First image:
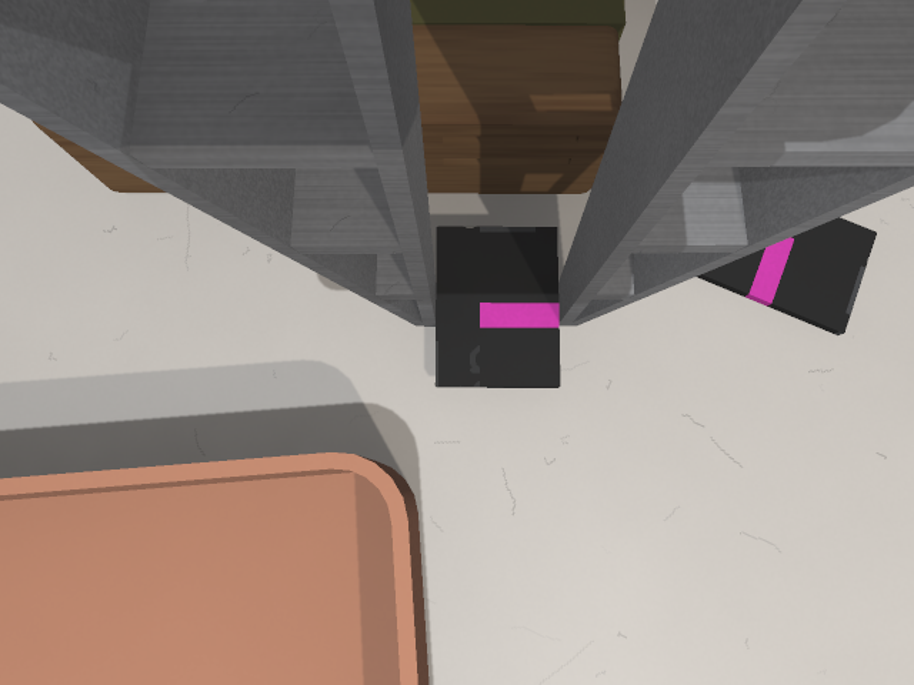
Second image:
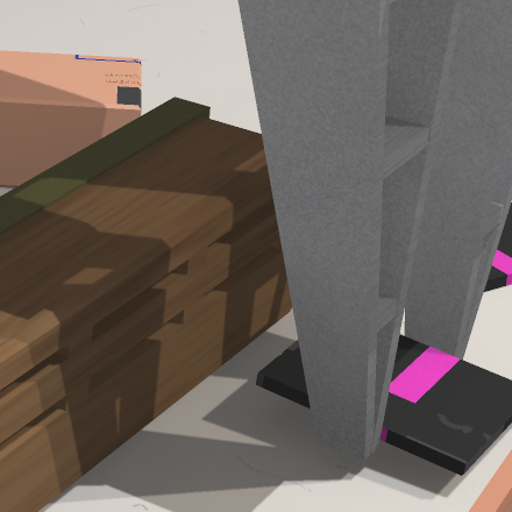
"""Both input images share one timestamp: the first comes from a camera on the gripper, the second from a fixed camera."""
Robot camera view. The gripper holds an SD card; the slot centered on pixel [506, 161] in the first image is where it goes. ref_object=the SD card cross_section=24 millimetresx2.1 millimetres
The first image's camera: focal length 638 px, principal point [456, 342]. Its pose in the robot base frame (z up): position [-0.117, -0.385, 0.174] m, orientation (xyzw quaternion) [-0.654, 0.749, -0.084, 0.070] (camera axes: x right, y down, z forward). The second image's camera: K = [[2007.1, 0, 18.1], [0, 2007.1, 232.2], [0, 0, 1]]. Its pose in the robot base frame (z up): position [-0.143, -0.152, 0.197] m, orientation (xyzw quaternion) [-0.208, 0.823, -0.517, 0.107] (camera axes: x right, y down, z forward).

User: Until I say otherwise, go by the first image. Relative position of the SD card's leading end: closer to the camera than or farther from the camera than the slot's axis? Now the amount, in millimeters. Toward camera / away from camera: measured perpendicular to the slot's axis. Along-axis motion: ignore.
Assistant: Farther, 7.8 mm

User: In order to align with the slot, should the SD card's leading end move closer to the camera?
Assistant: Yes
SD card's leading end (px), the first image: [496, 227]
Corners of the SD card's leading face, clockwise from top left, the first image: [436, 226], [557, 226], [555, 229], [436, 229]
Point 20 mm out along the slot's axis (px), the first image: [508, 260]
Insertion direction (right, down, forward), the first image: [0.00, -0.98, 0.22]
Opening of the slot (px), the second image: [244, 271]
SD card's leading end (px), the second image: [296, 344]
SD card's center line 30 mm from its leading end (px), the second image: [486, 426]
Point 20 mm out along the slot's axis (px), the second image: [368, 313]
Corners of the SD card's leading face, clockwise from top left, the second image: [257, 372], [335, 307], [332, 319], [255, 384]
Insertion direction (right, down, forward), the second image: [-0.82, -0.28, 0.50]
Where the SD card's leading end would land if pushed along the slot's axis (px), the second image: [234, 323]
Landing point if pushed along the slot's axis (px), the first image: [496, 180]

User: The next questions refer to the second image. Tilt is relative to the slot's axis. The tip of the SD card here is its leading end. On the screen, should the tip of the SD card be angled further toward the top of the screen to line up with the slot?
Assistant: No

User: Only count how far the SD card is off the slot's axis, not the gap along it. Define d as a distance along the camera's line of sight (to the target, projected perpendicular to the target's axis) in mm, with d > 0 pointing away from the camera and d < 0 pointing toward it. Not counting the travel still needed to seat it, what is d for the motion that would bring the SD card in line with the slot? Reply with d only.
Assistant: -2.7

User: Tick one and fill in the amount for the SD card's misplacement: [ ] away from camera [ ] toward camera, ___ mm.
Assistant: Away from camera, 2.7 mm
